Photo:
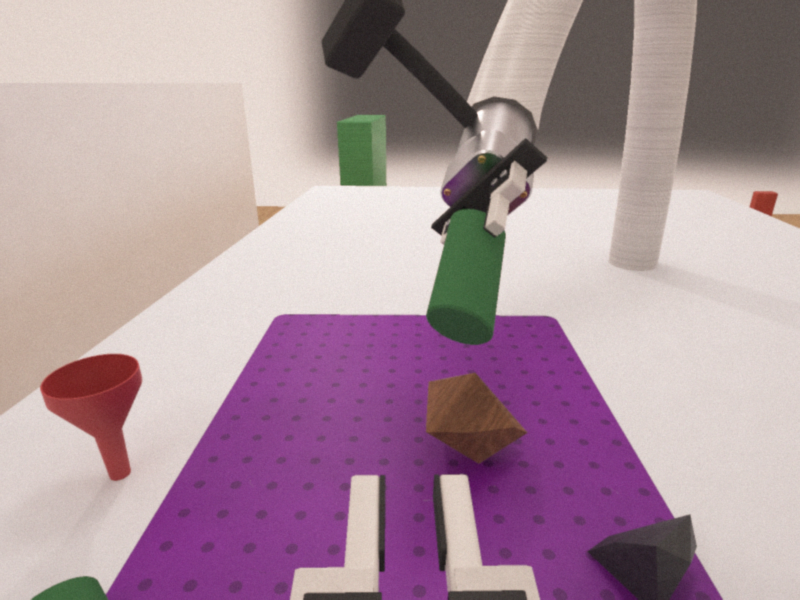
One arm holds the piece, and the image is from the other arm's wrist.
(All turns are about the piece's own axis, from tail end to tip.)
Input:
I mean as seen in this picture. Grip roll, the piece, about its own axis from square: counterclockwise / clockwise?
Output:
counterclockwise
